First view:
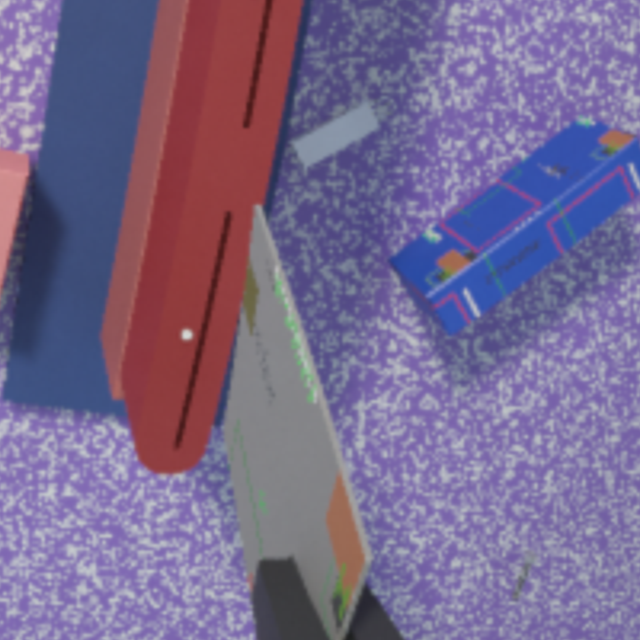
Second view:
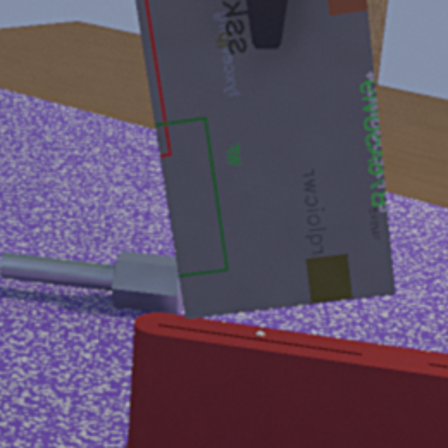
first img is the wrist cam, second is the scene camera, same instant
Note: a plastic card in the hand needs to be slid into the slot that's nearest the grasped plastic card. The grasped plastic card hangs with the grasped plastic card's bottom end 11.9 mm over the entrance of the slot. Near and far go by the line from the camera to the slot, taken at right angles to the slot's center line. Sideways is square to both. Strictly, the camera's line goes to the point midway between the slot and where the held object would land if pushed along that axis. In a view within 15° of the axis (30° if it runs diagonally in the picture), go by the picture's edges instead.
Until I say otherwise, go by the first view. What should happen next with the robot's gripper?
Tilt the plastic card's rear end 8° right and 10° to the near side, pivoting on its leading end. Twist it 8° clockwise, as seen from its rear end. Shift the plastic card 7.9 mm left and 3.7 mm to the far side. Then guide it straight in.
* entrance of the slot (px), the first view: (202, 336)
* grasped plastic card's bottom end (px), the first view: (241, 326)
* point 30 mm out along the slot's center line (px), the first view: (229, 399)
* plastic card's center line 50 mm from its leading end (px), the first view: (282, 506)
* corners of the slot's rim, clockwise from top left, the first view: (225, 215), (232, 216), (180, 446), (173, 446)
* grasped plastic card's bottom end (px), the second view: (289, 306)
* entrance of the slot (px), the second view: (258, 339)
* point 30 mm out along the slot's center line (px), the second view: (269, 230)
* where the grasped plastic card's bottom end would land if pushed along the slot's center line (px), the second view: (285, 349)
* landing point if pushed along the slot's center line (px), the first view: (229, 304)
